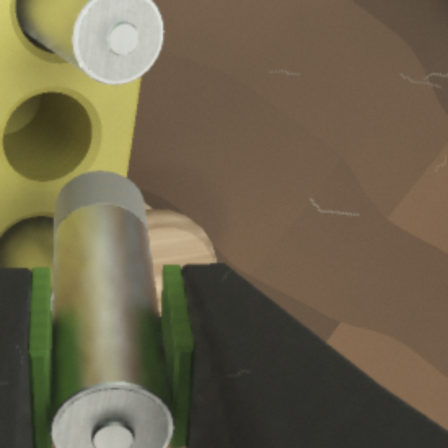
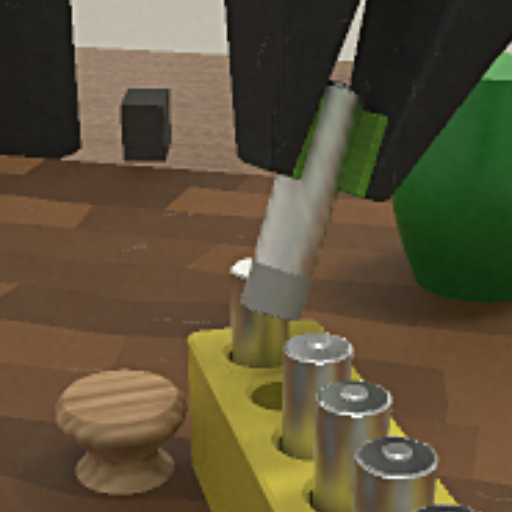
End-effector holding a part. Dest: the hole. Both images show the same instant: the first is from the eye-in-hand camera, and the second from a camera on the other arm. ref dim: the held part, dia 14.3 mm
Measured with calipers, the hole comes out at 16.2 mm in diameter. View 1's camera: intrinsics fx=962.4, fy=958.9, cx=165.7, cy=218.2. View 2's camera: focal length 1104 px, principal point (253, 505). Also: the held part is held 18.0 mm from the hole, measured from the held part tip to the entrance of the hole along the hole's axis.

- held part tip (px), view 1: (99, 208)
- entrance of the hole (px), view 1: (51, 139)
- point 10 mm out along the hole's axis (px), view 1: (72, 159)
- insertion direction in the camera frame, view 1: [-0.44, -0.38, 0.82]
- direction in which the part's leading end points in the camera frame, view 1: [-0.09, -0.52, 0.85]
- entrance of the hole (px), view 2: (285, 392)
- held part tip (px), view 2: (270, 312)
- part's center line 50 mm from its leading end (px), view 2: (335, 87)
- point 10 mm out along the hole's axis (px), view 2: (286, 353)
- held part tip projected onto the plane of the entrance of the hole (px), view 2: (269, 382)
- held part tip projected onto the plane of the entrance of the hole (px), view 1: (60, 170)
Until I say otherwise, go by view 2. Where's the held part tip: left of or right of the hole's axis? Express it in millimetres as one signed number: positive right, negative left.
-4
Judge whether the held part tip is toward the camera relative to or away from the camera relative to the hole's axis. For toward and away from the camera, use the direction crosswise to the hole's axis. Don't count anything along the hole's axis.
away
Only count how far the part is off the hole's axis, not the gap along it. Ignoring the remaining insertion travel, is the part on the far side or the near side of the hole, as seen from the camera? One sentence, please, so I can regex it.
It is on the far side.
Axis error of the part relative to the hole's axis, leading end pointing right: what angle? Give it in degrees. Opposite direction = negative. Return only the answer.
-16
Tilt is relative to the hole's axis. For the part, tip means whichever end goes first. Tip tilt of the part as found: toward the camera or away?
As found, the tip is tilted 15° toward the camera.
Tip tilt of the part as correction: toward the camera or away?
As correction, the tip should be tilted 15° away from the camera.
